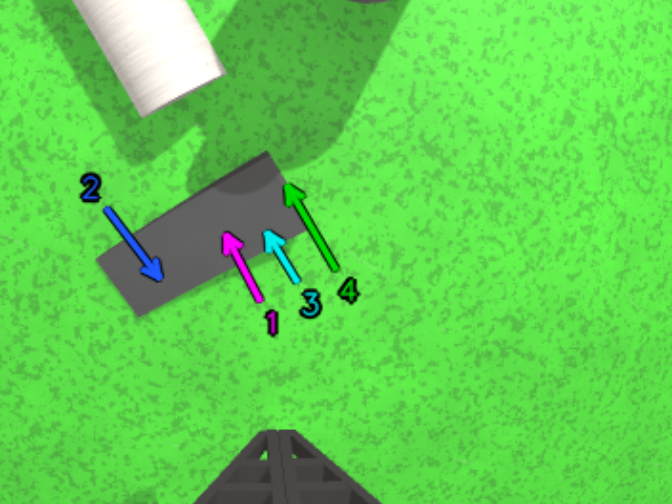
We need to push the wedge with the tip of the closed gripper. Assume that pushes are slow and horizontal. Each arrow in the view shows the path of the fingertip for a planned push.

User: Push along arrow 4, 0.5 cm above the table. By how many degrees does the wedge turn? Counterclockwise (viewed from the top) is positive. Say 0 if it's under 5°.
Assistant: 25

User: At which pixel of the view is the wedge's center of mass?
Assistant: (220, 226)

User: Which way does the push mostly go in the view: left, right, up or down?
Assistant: up

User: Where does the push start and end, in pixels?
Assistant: From (335, 268) to (287, 187)
